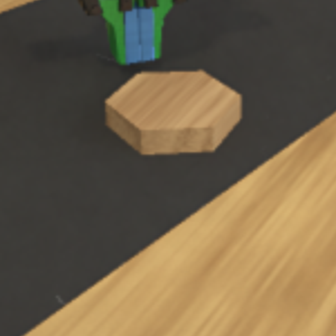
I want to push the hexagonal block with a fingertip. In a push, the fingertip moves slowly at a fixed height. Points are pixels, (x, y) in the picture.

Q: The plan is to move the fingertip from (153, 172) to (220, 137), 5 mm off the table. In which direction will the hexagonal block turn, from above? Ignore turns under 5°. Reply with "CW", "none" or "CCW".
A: CCW
